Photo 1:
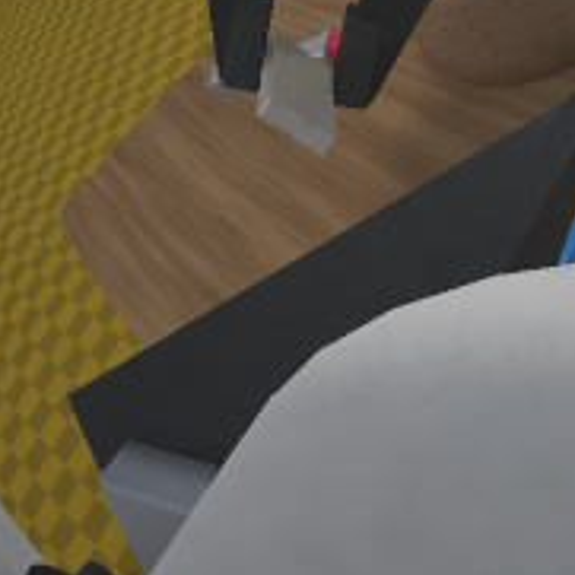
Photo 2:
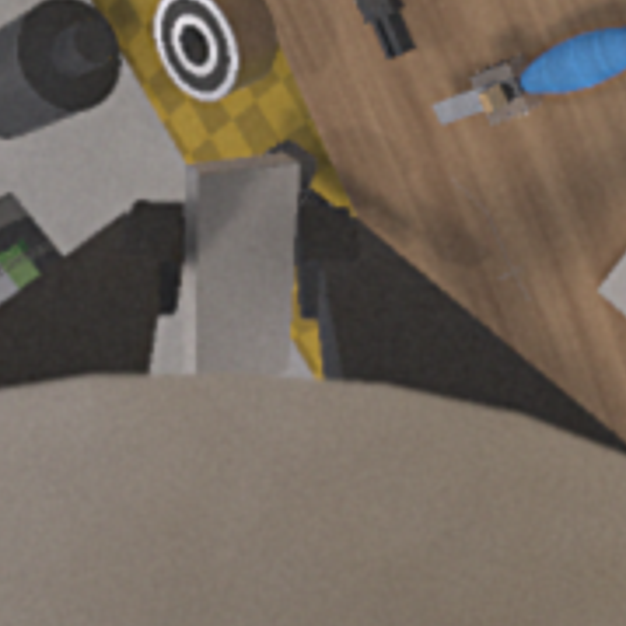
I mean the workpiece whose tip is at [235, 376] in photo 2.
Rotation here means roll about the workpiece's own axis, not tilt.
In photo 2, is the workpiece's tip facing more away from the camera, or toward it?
away
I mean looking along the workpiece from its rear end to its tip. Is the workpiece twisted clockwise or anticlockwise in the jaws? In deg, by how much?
26° anticlockwise
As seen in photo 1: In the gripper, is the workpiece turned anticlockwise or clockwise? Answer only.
clockwise
